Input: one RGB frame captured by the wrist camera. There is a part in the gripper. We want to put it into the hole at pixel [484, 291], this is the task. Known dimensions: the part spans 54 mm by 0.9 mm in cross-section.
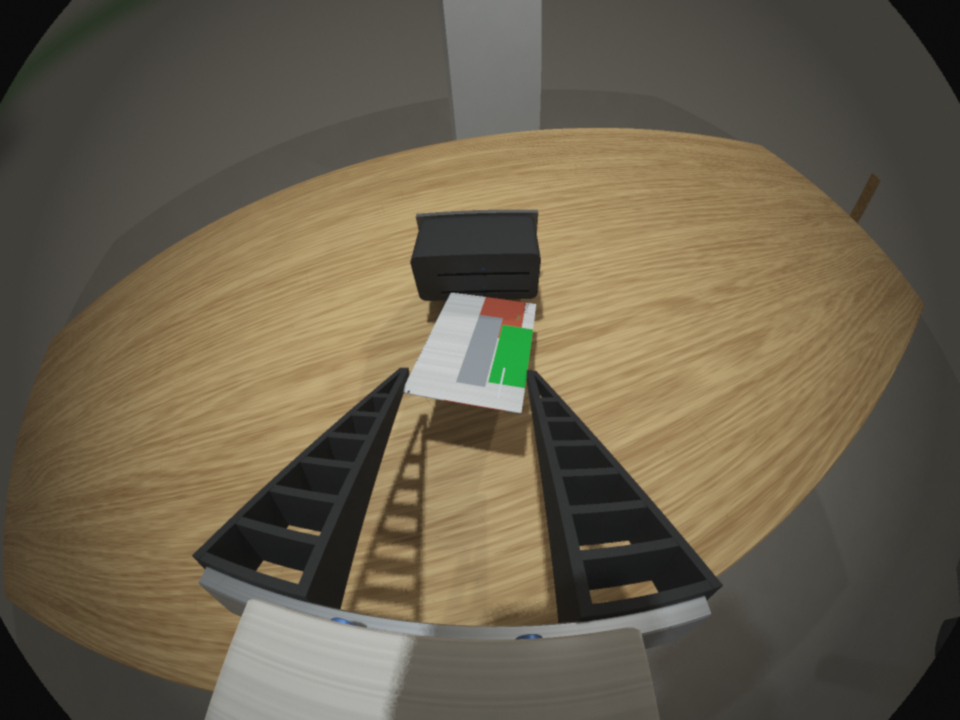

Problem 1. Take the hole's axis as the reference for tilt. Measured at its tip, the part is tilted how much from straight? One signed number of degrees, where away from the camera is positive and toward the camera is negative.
+14°

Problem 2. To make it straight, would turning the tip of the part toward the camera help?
Yes

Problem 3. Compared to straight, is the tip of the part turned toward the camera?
No

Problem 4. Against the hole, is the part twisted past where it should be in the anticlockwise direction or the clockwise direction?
clockwise

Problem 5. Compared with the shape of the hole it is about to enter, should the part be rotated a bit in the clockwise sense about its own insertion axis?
No

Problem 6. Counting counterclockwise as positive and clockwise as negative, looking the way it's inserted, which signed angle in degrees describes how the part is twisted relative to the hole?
-3°

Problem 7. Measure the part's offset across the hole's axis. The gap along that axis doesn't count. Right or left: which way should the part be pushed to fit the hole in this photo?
It should be pushed to the left.

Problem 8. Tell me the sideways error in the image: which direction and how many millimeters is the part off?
Right, 5.3 mm

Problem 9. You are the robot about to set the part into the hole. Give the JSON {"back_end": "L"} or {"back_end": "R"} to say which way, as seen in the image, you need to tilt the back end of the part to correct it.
{"back_end": "R"}
